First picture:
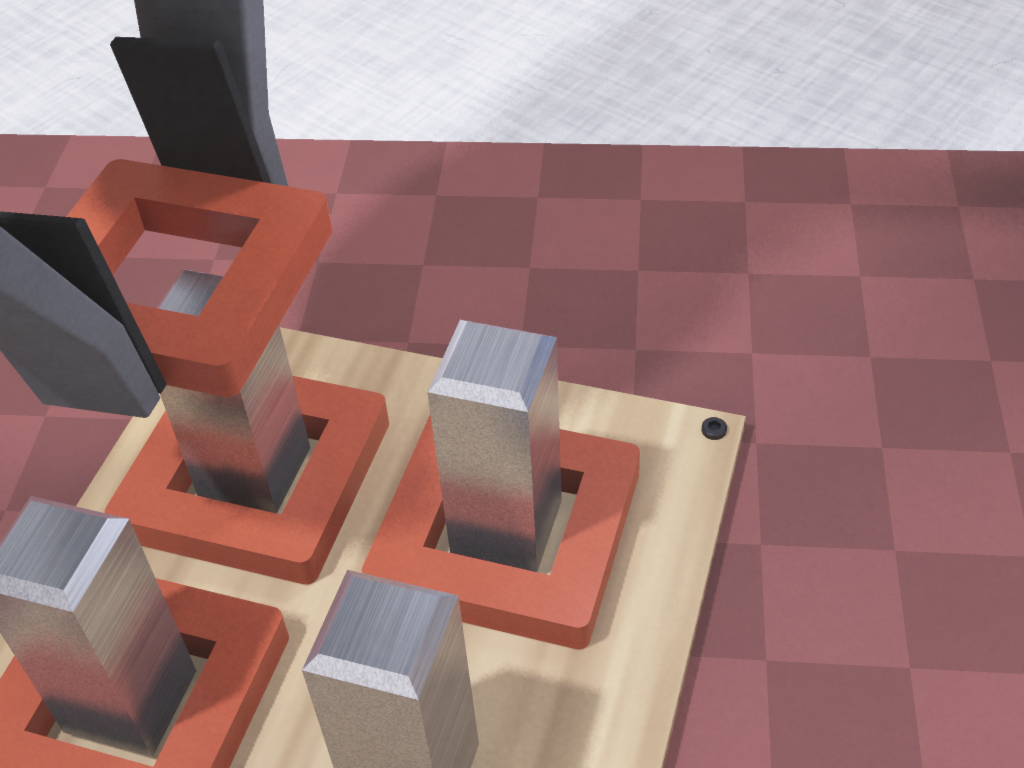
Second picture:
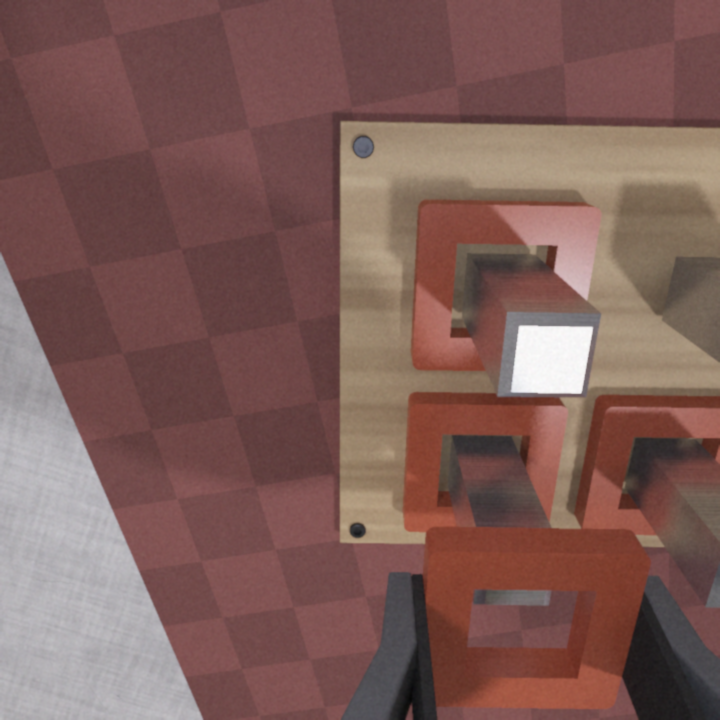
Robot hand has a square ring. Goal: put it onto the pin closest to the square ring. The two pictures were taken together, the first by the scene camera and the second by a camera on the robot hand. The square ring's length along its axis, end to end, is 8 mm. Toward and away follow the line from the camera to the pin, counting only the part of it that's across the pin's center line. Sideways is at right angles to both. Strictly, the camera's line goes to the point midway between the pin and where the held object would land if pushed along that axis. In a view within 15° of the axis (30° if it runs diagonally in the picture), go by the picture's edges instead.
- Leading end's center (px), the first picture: [175, 287]
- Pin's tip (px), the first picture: [201, 301]
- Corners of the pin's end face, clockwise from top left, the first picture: [184, 269], [251, 282], [220, 334], [150, 320]
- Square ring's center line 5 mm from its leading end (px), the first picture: [168, 265]
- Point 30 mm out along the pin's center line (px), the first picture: [159, 162]
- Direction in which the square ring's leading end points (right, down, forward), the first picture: [0.05, 0.67, 0.74]
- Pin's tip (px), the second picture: [517, 582]
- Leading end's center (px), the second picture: [518, 606]
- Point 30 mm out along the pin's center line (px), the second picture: [559, 713]
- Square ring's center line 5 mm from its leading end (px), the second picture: [524, 625]
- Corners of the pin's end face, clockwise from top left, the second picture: [490, 558], [551, 559], [543, 605], [484, 604]
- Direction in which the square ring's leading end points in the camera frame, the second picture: [0.00, -0.39, 0.92]
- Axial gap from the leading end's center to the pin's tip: 2.5 mm
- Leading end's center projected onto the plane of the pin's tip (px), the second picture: [516, 597]
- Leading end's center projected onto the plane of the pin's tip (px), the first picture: [178, 297]

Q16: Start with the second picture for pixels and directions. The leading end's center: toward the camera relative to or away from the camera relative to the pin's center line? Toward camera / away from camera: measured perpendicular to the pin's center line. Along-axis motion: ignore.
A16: Away

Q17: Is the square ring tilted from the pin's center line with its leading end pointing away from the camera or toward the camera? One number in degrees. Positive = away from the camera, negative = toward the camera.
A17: 0

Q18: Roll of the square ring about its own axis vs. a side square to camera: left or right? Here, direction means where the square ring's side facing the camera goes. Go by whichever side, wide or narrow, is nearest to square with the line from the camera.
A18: Right

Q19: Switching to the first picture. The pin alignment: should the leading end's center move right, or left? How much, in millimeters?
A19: Right, 3.5 mm

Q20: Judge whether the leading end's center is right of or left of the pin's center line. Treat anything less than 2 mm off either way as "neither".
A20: Left

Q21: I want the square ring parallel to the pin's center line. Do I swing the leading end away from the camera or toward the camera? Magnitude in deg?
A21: 0°
